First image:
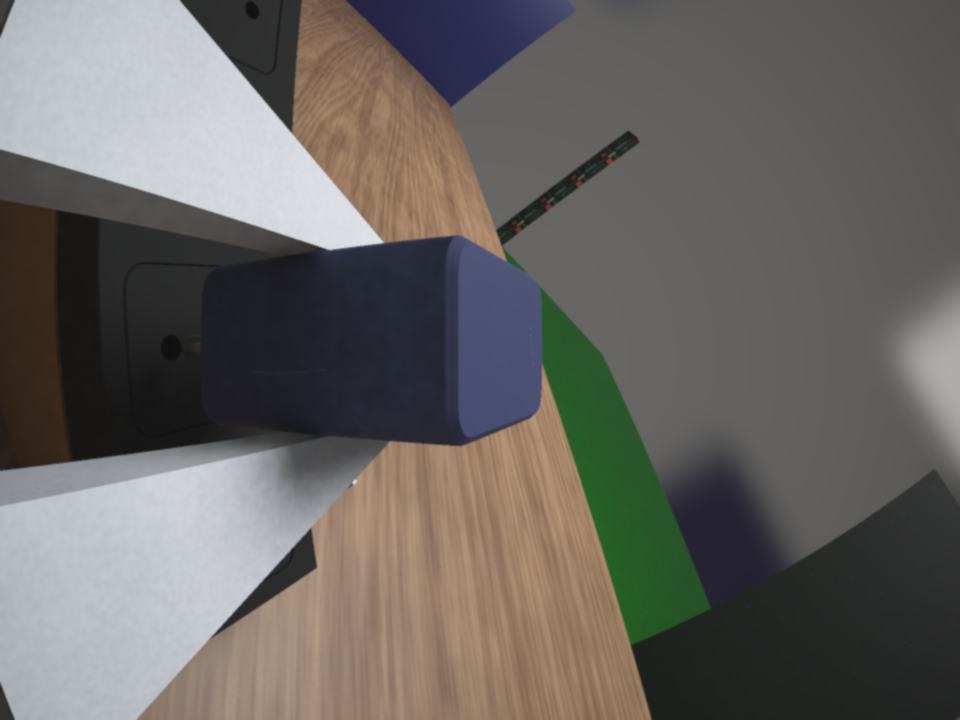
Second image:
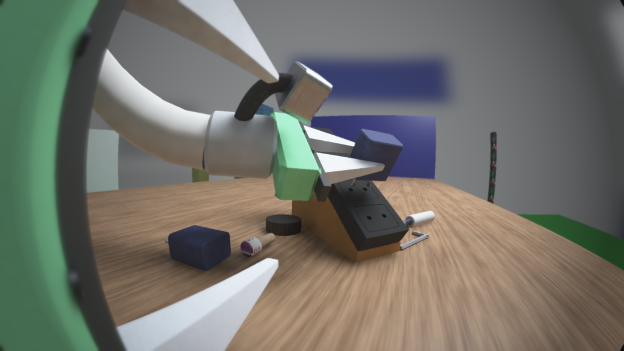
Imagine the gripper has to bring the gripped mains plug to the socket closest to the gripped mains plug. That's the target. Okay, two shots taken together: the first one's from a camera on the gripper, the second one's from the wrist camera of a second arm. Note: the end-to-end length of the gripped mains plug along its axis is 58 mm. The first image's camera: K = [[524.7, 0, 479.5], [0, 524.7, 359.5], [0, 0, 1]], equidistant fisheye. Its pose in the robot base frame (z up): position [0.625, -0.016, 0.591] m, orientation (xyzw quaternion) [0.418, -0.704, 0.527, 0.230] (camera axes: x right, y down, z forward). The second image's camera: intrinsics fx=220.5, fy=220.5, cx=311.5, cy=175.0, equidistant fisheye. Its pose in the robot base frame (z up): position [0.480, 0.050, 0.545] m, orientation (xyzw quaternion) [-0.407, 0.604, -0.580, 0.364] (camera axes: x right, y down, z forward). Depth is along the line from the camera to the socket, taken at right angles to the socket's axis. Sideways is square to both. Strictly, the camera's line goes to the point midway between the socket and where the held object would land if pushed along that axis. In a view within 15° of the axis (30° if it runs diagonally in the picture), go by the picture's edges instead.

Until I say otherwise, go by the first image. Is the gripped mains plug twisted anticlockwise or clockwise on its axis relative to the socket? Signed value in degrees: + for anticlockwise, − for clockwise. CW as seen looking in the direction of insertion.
-6
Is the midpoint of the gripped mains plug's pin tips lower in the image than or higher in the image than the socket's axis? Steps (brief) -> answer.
Leading end at [226, 348], socket at [207, 344]
Gap along the axis ≈ 6.1 mm
Pushed straight in, it lands at [207, 348]
Its miss has a component of 4.5 px toward the bottom of the picture
Scale that way ≈ 4.92 px/mm
Offset = 4.5 / 4.92 = 0.9 mm
=> Lower
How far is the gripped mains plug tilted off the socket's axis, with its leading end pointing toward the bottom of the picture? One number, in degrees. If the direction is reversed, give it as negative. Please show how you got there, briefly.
Leading end at [226, 348]
50 mm back along its center line: [460, 344]
If it were straight, that would be at [460, 344]
The difference has a component of 0.0 px toward the bottom of the picture
At about 6.76 px/mm, that's 0.0 / 6.76 = 0.0 mm
Its rear end leans asin(0.0 / 50) = 0° that way
=> 0
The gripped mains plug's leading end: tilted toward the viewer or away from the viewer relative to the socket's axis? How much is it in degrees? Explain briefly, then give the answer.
Leading end at [226, 348]
50 mm back along its center line: [460, 344]
If it were straight, that would be at [460, 344]
The difference has a component of 0.0 px toward the viewer
At about 2.58 px/mm, that's 0.0 / 2.58 = 0.0 mm
Its rear end leans asin(0.0 / 50) = 0° that way
=> 0 degrees
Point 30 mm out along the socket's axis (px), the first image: [319, 341]
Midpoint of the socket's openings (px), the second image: [358, 189]
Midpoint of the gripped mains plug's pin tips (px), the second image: [360, 185]
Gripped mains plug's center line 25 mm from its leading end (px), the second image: [369, 165]
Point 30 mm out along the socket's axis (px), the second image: [368, 166]
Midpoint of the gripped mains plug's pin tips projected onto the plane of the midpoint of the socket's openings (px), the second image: [358, 189]
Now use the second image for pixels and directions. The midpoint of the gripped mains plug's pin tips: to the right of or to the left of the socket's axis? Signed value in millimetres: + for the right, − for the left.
0.6
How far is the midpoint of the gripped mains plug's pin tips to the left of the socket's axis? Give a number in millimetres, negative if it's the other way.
-0.6
